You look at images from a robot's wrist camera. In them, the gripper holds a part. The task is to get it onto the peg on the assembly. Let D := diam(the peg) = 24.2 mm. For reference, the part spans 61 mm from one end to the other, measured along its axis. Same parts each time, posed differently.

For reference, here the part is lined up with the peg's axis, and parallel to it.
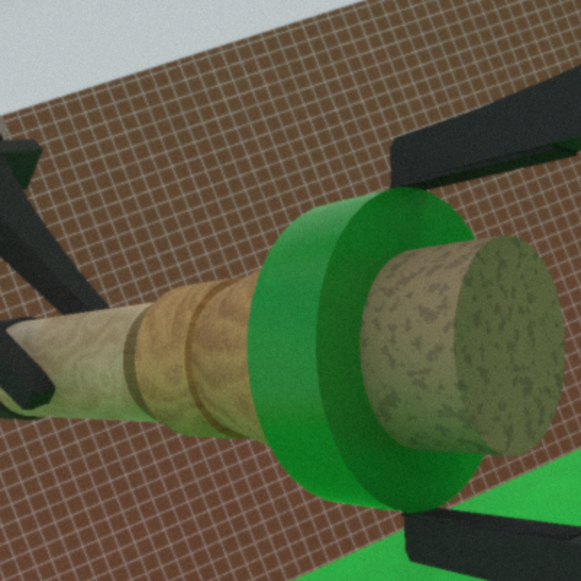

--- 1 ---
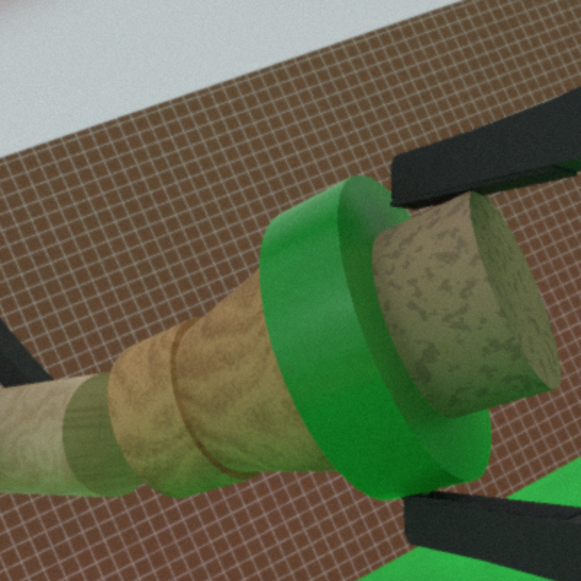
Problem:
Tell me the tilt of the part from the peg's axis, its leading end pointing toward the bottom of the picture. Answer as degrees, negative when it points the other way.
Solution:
13
